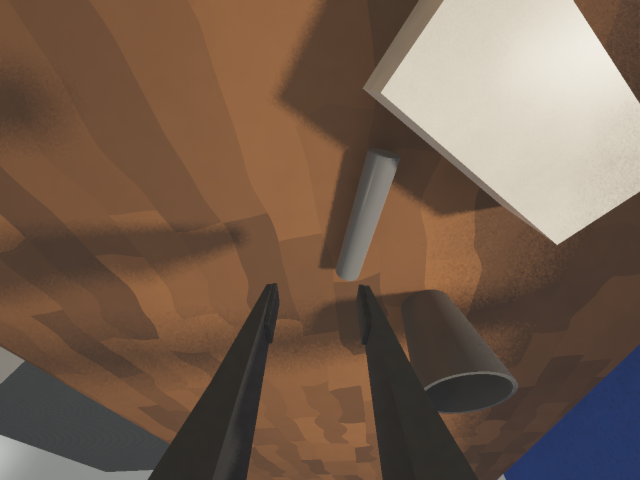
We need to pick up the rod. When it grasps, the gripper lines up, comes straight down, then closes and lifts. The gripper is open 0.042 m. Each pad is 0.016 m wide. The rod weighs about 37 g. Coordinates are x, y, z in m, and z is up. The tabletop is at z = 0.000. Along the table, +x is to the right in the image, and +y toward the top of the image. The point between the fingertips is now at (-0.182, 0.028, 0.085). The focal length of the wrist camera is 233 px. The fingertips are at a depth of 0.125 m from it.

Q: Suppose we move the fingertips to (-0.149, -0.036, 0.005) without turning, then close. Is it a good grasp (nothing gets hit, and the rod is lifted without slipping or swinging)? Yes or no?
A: No

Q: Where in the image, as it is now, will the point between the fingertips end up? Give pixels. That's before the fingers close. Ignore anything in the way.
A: (353, 276)

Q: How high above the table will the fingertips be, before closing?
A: 0.005 m

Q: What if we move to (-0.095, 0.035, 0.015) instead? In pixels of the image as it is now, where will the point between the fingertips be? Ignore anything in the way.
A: (432, 217)

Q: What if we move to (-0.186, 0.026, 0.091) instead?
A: (309, 304)
